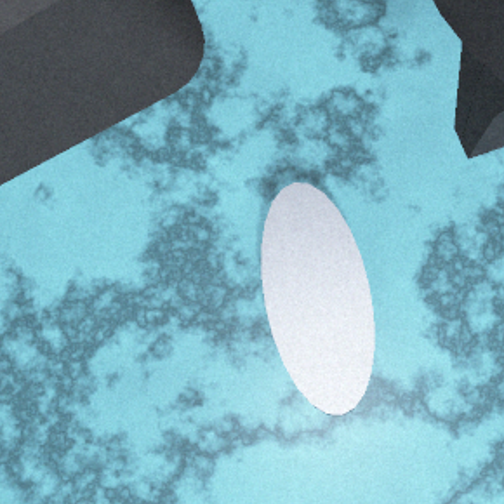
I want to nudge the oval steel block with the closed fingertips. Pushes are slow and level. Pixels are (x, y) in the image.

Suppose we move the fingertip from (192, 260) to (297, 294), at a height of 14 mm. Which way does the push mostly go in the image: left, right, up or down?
right

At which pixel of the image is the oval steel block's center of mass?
(318, 300)

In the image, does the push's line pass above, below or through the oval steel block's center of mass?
Through it

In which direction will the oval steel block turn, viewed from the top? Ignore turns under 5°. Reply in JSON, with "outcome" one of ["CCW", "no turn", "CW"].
{"outcome": "no turn"}
